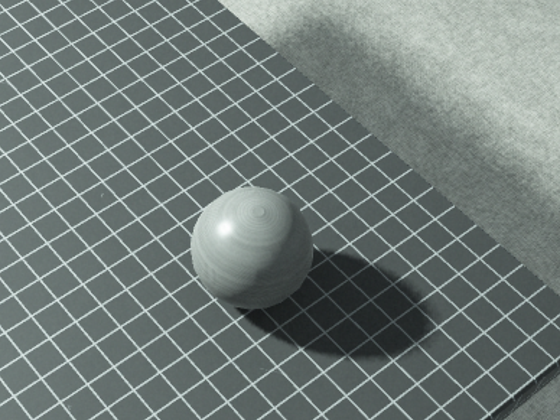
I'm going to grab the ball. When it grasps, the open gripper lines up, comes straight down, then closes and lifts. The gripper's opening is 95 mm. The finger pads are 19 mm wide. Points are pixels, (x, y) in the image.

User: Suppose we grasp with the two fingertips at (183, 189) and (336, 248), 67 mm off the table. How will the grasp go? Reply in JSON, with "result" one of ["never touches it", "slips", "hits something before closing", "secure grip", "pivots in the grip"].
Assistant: {"result": "slips"}
